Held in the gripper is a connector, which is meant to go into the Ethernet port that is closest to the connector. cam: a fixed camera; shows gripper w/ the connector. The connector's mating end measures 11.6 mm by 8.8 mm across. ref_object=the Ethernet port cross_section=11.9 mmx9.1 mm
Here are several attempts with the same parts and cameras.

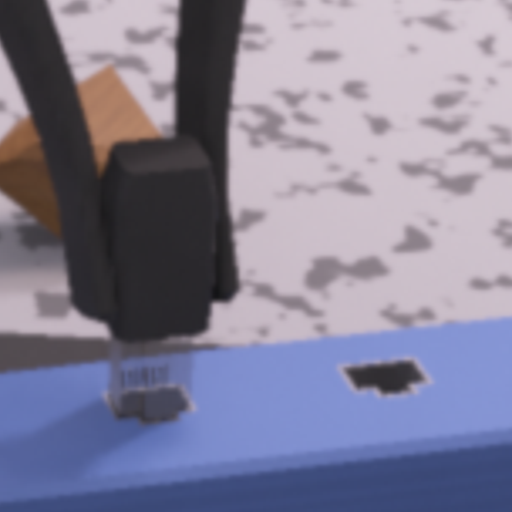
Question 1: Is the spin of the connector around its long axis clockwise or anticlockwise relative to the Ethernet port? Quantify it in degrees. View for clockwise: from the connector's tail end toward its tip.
0 degrees
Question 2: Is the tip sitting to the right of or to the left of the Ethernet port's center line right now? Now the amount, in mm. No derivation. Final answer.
0.0 mm
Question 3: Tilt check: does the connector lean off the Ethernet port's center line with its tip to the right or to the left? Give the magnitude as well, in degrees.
1 degree left
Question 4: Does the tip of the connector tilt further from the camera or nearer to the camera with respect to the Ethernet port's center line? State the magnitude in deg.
0 degrees
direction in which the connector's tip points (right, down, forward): [0.03, 0.91, 0.41]

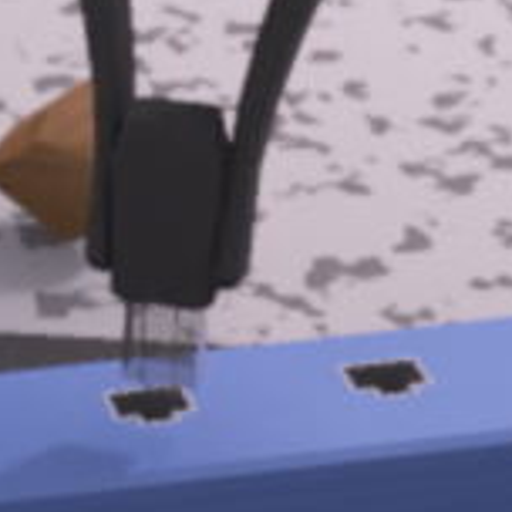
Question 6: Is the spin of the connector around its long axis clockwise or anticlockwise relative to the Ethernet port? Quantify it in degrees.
29 degrees clockwise
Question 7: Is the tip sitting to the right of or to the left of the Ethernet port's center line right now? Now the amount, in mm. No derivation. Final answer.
2.1 mm right
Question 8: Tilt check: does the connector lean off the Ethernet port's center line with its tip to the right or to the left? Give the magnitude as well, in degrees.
0 degrees
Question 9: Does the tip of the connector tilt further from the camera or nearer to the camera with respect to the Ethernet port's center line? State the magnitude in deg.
4 degrees nearer
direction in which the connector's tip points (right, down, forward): [0.02, 0.94, 0.35]

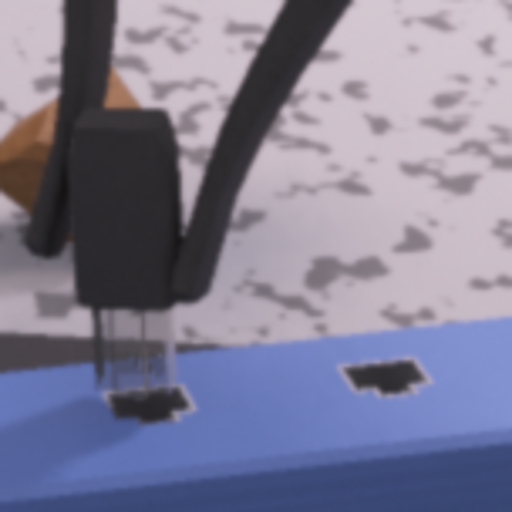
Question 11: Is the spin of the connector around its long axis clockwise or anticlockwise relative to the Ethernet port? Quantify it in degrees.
27 degrees clockwise
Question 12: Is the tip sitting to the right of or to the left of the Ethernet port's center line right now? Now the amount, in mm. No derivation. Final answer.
2.1 mm left
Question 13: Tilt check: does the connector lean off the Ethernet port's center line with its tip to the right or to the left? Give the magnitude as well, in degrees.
4 degrees right
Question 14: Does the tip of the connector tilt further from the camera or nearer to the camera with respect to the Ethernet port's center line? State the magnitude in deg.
10 degrees nearer
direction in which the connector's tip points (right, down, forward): [0.09, 0.97, 0.24]

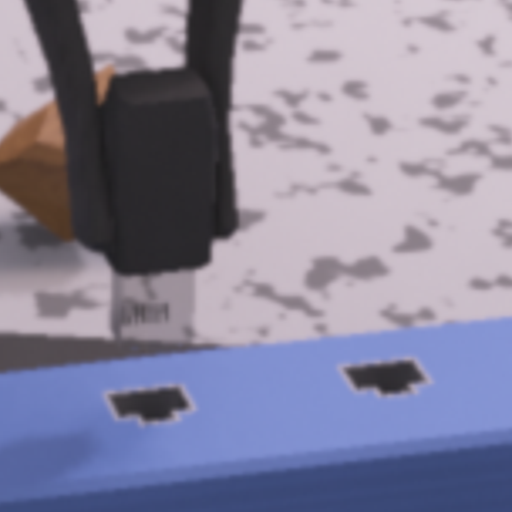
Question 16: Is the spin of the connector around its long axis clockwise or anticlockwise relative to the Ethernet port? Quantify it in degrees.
0 degrees
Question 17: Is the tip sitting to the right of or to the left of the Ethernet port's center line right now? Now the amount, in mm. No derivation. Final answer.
0.0 mm
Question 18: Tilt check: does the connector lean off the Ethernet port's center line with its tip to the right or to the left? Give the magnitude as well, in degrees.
0 degrees
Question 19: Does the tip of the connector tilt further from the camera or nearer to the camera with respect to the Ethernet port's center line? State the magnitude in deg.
0 degrees
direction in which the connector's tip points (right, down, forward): [0.04, 0.91, 0.41]

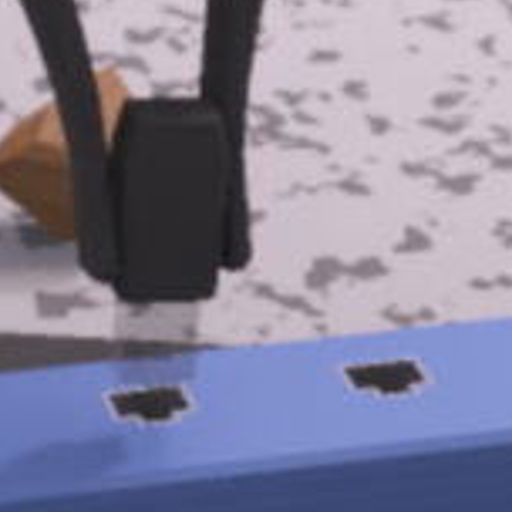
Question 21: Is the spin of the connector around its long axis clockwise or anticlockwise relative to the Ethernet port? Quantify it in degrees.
1 degree clockwise
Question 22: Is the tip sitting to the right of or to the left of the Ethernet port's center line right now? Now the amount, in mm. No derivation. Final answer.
0.3 mm right
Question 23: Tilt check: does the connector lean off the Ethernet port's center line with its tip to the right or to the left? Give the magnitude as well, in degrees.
2 degrees left
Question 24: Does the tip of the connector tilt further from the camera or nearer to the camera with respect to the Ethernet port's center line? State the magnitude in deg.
5 degrees nearer
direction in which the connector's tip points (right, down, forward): [-0.01, 0.94, 0.33]
